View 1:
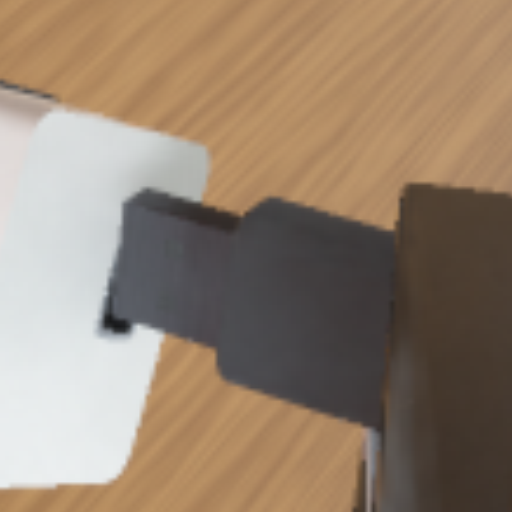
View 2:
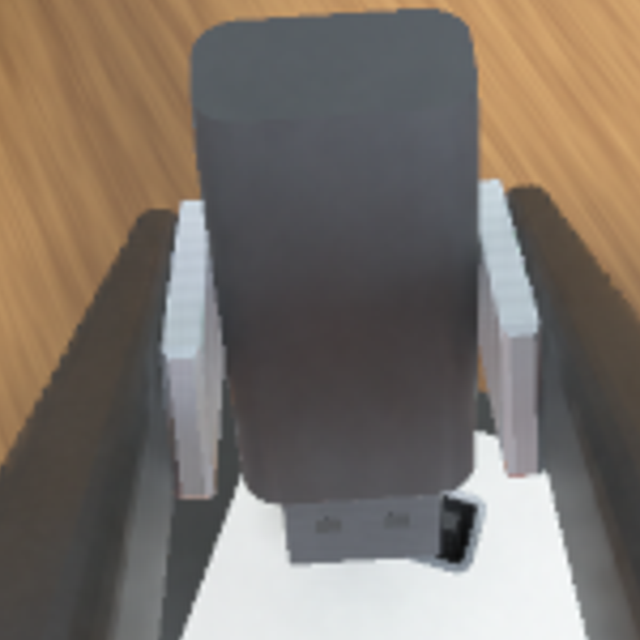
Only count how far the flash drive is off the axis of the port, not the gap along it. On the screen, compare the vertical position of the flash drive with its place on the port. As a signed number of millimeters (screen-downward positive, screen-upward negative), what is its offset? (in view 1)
-1.5 mm

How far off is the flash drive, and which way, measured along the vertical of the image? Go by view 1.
1.5 mm toward the top

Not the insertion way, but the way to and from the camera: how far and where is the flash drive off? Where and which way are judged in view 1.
2.9 mm too close to the camera

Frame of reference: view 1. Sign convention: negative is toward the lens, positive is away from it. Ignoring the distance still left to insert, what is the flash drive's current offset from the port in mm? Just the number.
-2.9

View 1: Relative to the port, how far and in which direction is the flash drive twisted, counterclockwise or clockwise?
It's twisted 22.1° counterclockwise.

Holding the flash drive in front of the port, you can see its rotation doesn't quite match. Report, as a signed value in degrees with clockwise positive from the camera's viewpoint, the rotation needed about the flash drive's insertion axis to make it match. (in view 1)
+22.1 degrees

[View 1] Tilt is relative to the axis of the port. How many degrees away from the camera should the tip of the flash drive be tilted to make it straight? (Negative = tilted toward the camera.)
11.2°
